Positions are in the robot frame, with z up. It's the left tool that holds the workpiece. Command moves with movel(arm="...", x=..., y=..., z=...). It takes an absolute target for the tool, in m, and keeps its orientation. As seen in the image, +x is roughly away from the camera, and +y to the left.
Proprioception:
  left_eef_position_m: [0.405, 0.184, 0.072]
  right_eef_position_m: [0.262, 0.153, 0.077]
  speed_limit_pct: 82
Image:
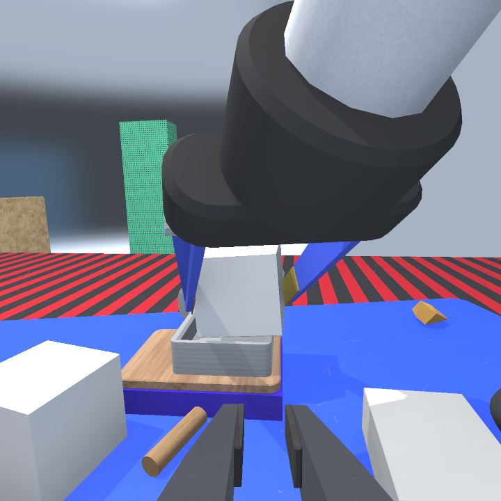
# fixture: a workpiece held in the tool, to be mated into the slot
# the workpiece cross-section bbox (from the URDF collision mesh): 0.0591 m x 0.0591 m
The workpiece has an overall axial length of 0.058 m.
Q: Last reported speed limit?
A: 82%
